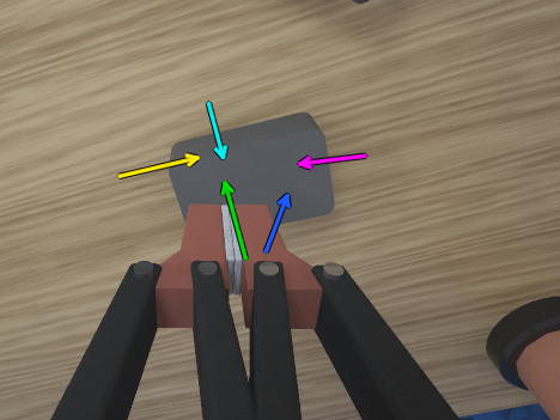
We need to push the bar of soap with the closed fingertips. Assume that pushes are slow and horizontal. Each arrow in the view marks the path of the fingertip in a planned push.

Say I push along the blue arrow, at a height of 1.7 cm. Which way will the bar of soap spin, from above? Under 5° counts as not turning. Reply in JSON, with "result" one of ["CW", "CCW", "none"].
{"result": "CCW"}

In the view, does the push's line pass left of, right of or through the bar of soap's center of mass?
Right of it

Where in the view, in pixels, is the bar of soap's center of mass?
(250, 177)

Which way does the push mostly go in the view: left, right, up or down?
up

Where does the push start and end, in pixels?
From (266, 251) to (287, 195)
